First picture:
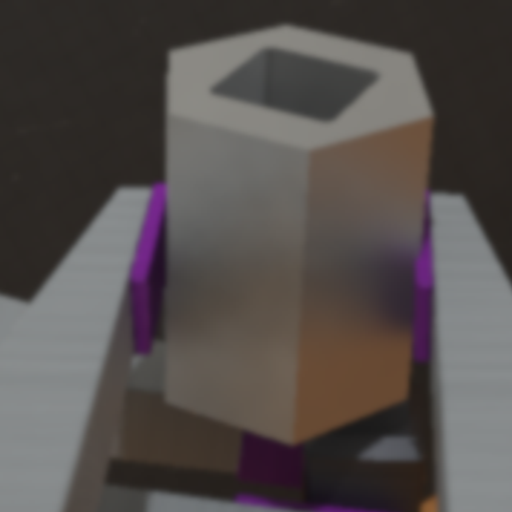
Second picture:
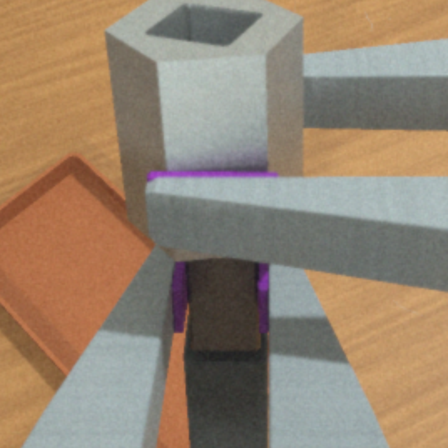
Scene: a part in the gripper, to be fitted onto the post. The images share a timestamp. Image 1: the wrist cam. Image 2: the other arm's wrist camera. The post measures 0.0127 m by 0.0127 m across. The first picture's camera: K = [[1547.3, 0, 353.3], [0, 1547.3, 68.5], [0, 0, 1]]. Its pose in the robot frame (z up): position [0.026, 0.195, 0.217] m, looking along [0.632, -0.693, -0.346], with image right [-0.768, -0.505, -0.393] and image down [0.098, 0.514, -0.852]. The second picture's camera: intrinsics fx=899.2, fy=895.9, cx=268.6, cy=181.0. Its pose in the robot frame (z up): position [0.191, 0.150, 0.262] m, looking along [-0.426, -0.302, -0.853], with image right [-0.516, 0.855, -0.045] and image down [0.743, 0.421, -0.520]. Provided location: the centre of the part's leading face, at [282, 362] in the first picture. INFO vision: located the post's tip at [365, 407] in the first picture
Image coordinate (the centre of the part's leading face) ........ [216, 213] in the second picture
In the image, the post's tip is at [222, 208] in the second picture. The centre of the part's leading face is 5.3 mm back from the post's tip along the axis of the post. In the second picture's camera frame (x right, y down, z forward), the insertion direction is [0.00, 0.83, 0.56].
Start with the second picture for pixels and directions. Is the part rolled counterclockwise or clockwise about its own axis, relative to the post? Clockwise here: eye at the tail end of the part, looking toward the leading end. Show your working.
Across its leading end, its midline runs from [149, 198] to [287, 229]
Matched to the post, that would run from [140, 214] to [292, 212]
So it's rolled about 23° clockwise
=> Clockwise
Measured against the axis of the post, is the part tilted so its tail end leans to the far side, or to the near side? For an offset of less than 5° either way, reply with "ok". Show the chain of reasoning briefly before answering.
Leading end at [216, 213]
30 mm back along its center line: [206, 40]
If it were straight, that would be at [209, 43]
The difference has a component of 3.1 px to the far side
At about 2.98 px/mm, that's 3.1 / 2.98 = 1.0 mm
Its tail end leans asin(1.0 / 30) = 2° that way, so its leading end points to the near side
=> ok
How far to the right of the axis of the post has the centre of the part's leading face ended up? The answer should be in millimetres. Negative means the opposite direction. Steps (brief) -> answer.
Leading end at [216, 213], post at [222, 208]
Gap along the axis ≈ 5.3 mm
Pushed straight on, it lands at [217, 239]
Its miss has a component of 5.7 px left
Scale that way ≈ 5.96 px/mm
Offset = 5.7 / 5.96 = 1.0 mm
=> -1.0
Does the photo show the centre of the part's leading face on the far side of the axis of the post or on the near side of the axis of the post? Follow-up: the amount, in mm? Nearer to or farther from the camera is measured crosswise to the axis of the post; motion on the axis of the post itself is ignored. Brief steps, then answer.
The second picture: leading end at [216, 213], post at [222, 208]
The first picture: leading end at [282, 362], post at [365, 407]
Let g be the gap along the axis, d the offset away from the second picture's camera, and s the offset to the right in the second picture
s ≈ -1.0 mm
In the second picture it looks -0.8 mm out along the axis: 0.81 g + 0.58 d = -0.8
In the first picture it looks -8.9 mm across the axis (right is positive): 1.0 d + 0.08 s = -8.9
Solving: g = 5.3 mm, d = -8.8 mm
=> 8.8 mm to the near side
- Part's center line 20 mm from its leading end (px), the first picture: [291, 196]
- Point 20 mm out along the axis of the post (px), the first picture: [371, 247]
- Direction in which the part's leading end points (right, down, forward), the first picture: [-0.06, 0.91, 0.41]
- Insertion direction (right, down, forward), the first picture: [-0.03, 0.90, 0.43]
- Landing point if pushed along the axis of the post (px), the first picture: [282, 402]
